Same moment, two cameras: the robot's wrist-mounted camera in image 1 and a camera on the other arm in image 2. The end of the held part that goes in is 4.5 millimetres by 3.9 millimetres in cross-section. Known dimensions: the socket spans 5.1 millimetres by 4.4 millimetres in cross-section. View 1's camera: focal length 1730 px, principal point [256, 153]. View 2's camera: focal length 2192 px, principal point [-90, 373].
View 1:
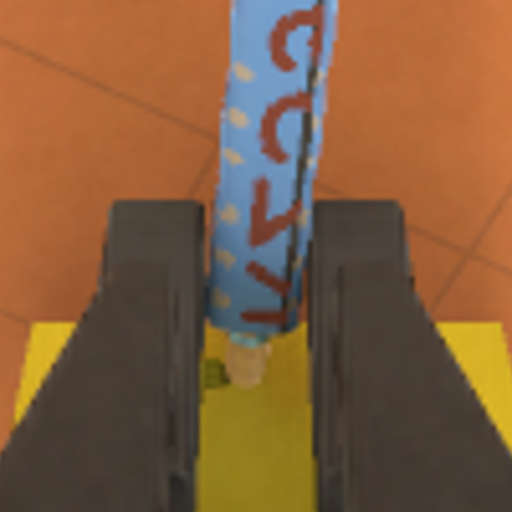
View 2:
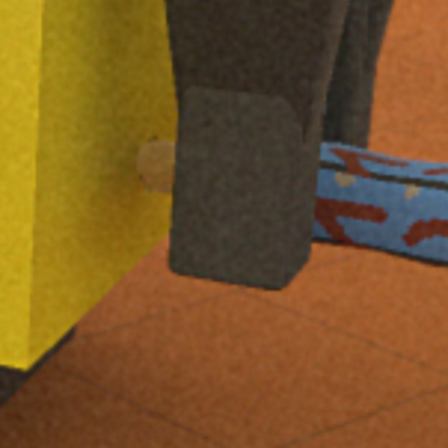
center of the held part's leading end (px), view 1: [244, 378]
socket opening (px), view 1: [211, 374]
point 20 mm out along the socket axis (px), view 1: [209, 192]
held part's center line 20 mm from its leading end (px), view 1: [264, 196]
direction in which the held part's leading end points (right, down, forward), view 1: [-0.09, 0.89, 0.45]
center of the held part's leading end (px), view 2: [142, 159]
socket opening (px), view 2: [150, 160]
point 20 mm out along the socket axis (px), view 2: [371, 193]
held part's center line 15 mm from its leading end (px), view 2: [304, 189]
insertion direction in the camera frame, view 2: [-0.91, -0.18, 0.37]
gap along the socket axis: 0.3 mm
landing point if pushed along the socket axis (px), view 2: [139, 158]
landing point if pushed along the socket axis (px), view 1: [244, 381]

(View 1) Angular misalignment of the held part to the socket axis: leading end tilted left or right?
left

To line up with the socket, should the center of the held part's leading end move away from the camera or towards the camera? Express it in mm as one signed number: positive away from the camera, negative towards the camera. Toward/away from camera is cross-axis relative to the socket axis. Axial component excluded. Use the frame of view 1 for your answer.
1.1

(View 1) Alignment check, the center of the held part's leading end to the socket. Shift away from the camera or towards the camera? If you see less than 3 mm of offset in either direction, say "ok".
ok

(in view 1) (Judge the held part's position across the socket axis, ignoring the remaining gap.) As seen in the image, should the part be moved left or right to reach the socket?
Left

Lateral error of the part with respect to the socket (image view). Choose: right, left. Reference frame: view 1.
Right

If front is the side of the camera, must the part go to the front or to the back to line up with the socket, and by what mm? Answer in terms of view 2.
To the back, 3.3 mm.

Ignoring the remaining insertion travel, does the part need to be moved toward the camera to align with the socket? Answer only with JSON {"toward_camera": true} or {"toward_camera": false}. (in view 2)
{"toward_camera": false}
